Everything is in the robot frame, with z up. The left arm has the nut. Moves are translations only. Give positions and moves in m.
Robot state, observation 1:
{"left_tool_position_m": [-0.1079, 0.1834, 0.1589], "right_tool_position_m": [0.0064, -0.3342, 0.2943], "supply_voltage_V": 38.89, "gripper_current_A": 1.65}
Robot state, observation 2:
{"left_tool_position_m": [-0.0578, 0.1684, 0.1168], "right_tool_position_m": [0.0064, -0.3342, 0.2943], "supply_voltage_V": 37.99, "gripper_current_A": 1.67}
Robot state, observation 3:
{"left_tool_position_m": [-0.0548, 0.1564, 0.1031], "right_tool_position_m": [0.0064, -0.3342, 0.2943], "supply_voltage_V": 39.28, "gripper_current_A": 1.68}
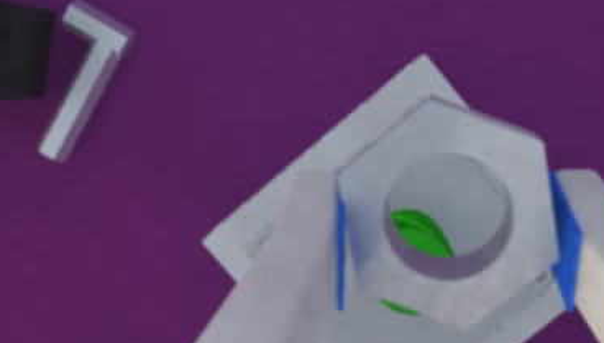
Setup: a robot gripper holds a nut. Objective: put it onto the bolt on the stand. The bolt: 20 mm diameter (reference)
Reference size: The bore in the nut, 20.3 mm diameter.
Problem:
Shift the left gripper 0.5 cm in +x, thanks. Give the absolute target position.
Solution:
[-0.0498, 0.1564, 0.1031]

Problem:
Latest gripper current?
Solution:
1.68 A
